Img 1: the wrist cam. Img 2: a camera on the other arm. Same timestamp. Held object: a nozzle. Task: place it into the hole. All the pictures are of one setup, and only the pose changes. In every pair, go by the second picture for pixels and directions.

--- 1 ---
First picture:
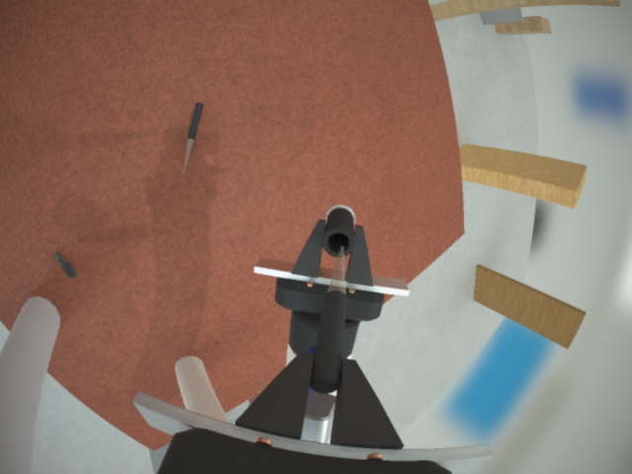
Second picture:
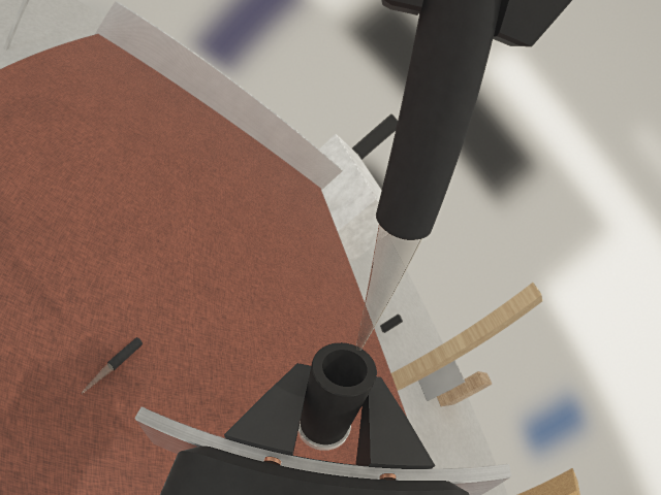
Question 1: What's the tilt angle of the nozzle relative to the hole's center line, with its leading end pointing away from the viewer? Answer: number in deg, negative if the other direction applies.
8
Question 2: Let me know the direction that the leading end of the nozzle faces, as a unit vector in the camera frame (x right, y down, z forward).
[-0.11, 0.75, 0.65]

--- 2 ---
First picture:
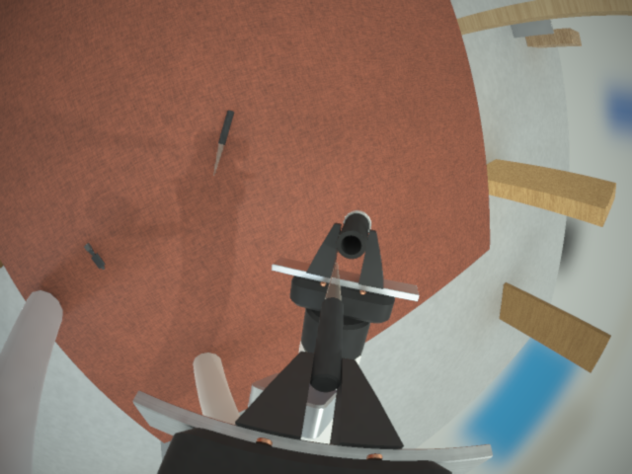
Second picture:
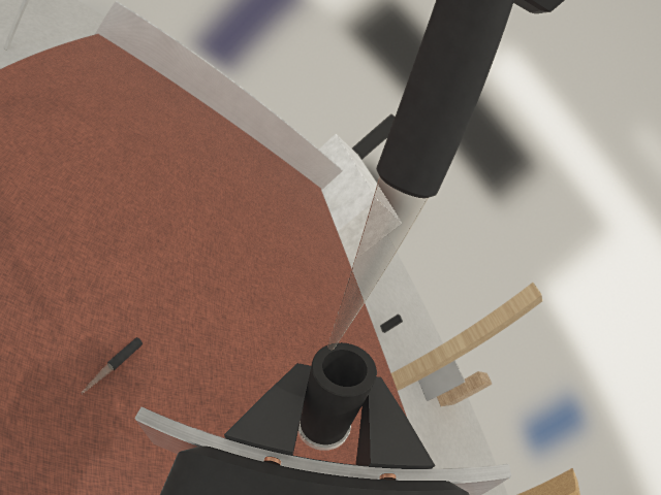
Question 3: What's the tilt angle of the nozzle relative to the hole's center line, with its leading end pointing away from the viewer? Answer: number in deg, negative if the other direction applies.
1
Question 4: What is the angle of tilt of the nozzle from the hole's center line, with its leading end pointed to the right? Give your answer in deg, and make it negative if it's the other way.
-7
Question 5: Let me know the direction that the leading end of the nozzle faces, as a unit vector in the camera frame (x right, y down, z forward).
[-0.27, 0.78, 0.56]

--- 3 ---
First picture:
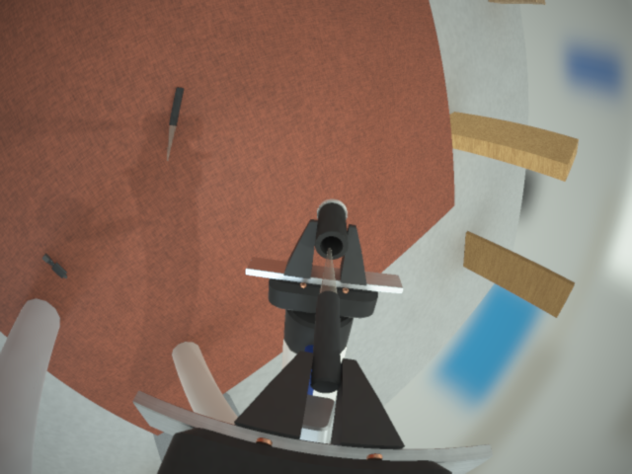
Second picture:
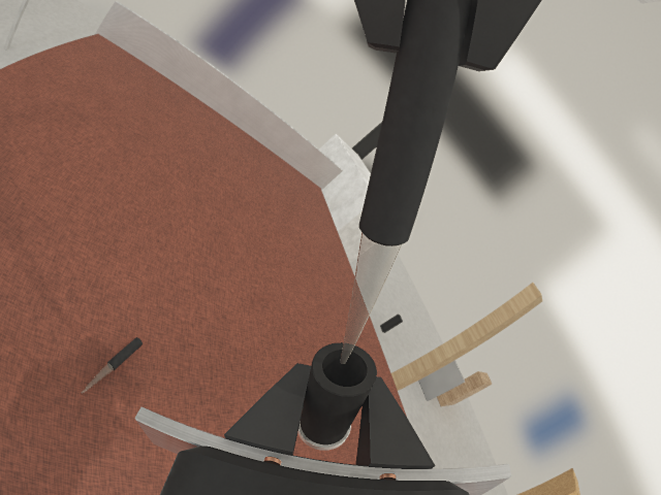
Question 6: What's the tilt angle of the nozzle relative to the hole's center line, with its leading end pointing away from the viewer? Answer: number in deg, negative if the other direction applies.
0
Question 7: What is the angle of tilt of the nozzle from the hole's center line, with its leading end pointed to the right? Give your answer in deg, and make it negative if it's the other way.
0
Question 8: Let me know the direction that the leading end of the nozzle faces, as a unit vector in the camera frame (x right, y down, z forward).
[-0.16, 0.83, 0.54]
